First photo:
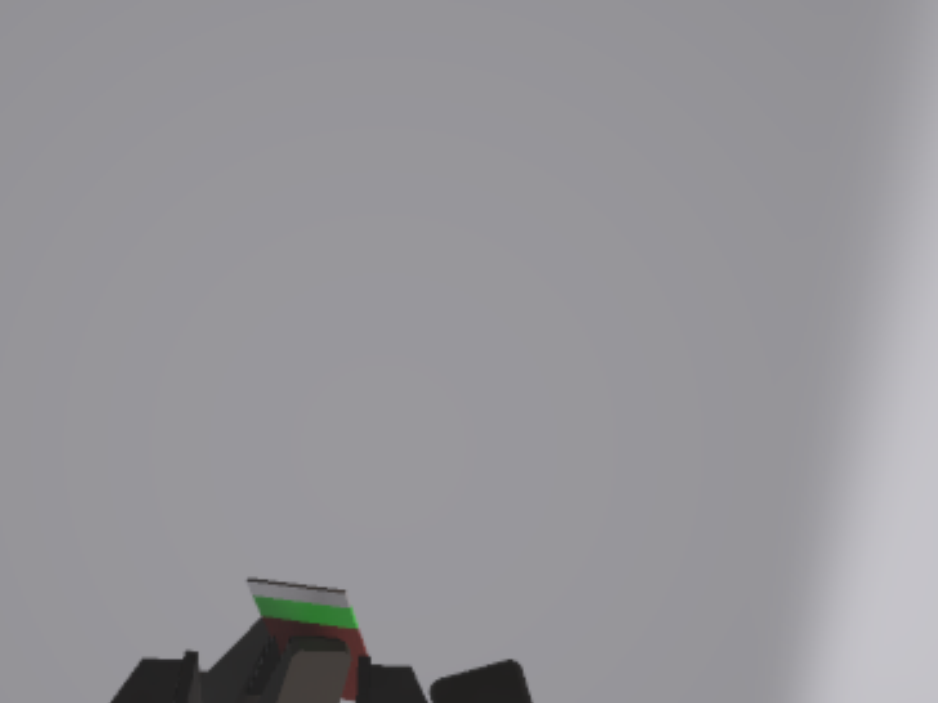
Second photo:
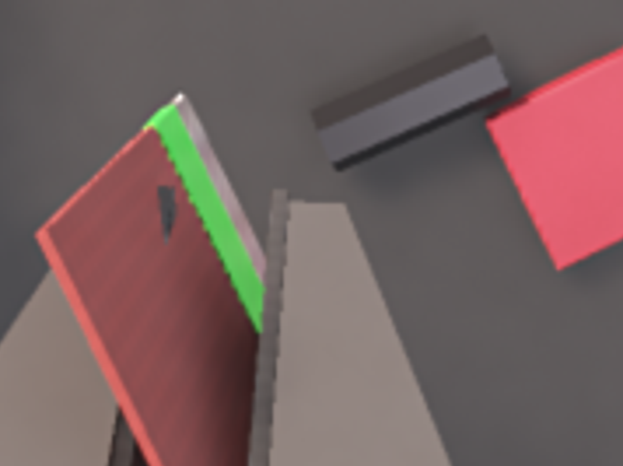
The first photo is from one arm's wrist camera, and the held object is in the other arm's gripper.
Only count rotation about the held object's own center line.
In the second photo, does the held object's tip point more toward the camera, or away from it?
away
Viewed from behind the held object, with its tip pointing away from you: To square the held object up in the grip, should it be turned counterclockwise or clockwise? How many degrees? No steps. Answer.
28° clockwise
